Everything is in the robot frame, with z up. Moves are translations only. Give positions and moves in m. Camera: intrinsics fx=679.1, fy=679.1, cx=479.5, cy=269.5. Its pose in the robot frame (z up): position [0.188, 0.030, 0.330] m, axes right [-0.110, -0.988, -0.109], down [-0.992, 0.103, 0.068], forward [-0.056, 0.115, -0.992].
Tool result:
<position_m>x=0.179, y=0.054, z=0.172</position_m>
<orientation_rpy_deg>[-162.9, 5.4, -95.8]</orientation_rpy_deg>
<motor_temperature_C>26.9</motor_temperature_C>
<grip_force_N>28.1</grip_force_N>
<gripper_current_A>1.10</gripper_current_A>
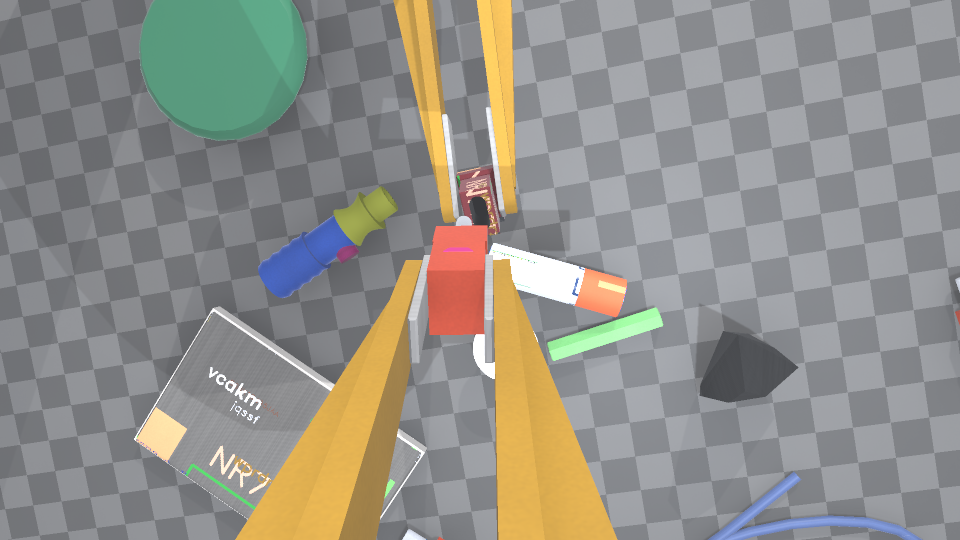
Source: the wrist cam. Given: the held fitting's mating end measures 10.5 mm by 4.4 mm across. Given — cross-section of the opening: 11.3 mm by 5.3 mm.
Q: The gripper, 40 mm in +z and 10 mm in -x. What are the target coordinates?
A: x=0.169, y=0.054, z=0.212
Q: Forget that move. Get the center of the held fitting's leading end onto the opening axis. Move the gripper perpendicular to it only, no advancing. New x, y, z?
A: x=0.179, y=0.050, z=0.172
